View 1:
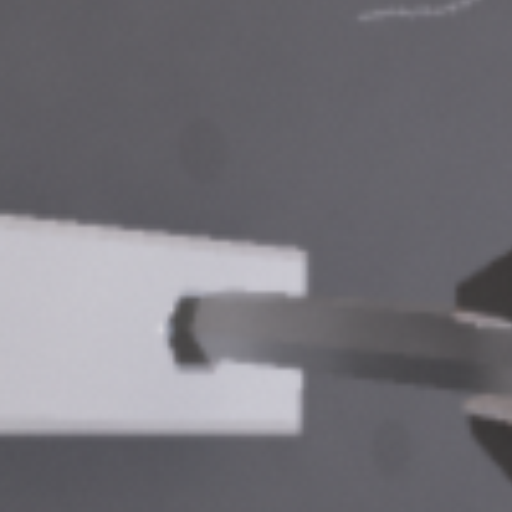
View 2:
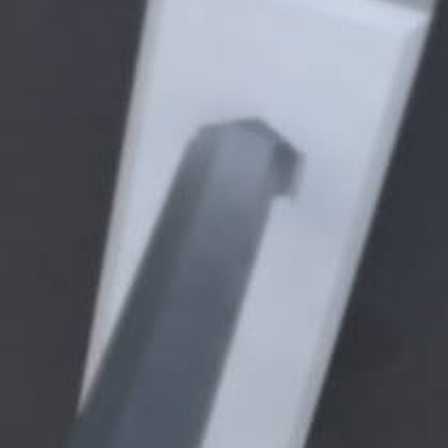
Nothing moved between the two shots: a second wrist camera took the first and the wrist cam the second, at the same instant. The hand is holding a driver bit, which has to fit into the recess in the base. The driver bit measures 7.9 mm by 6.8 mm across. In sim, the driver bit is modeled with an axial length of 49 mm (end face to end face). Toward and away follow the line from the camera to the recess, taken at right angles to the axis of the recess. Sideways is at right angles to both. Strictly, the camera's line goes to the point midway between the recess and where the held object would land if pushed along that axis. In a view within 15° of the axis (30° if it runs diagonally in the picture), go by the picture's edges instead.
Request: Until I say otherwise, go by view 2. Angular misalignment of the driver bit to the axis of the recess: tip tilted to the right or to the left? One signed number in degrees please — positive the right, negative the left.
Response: -2
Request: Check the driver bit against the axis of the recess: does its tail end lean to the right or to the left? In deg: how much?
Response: right, 2 degrees
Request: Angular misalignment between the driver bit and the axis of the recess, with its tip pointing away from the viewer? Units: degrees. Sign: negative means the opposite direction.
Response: 0
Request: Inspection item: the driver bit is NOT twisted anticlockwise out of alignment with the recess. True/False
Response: False
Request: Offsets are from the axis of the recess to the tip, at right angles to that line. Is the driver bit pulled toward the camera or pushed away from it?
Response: pulled
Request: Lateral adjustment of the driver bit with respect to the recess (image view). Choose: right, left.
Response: Right
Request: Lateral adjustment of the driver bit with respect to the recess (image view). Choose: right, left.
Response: Right
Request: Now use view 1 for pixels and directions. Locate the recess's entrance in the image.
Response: (197, 331)
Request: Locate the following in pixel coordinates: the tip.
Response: (215, 323)
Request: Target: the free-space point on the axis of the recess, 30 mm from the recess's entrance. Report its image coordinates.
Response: (413, 342)
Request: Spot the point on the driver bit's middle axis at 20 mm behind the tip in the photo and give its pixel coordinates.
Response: (350, 336)
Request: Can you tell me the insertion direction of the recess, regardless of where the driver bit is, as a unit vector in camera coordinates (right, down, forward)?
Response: [-0.61, 0.07, 0.79]
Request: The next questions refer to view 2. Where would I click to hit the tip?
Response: (235, 158)
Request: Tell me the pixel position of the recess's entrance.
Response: (246, 167)
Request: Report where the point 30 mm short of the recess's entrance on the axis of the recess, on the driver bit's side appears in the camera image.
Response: (142, 430)
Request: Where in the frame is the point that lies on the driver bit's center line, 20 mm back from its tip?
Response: (177, 324)
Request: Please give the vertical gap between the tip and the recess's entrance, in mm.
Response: 1.1 mm
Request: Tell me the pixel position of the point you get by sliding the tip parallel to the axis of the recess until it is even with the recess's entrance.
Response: (238, 150)
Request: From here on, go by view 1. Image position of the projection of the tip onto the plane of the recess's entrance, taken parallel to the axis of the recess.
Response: (208, 323)
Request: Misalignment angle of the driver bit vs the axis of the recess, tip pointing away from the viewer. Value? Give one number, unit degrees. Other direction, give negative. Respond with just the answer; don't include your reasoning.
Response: 1
